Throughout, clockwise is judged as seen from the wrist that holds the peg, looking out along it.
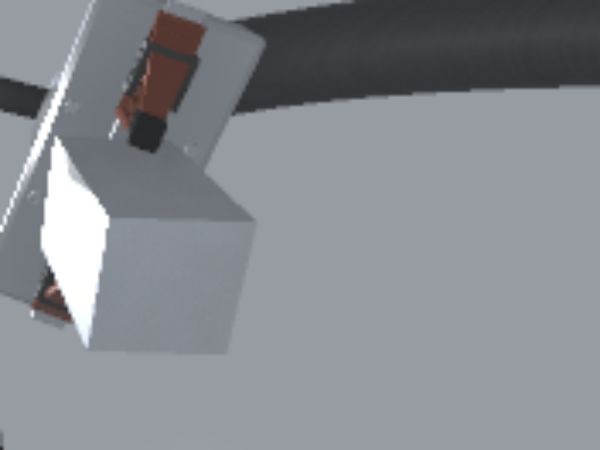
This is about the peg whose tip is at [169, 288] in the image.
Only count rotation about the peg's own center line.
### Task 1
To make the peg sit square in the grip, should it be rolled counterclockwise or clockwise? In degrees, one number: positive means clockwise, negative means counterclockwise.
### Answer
-15.6
